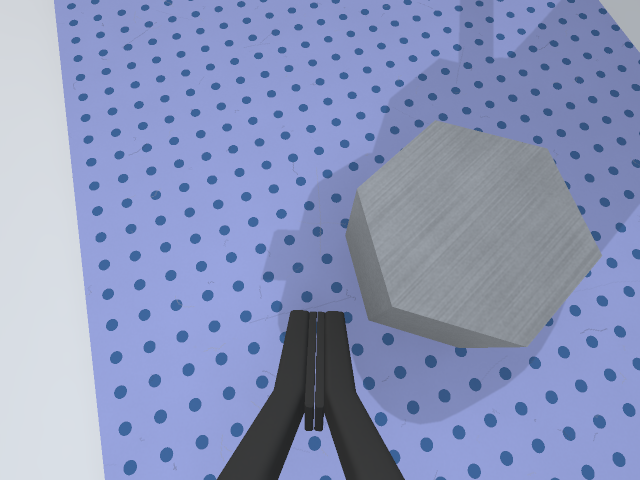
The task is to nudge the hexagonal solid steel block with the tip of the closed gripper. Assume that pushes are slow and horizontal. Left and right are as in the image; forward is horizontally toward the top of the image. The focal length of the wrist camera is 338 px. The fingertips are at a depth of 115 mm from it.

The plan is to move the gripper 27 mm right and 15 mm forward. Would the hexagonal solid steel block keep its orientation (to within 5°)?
Yes.

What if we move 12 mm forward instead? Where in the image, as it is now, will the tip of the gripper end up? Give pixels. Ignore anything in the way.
(316, 288)
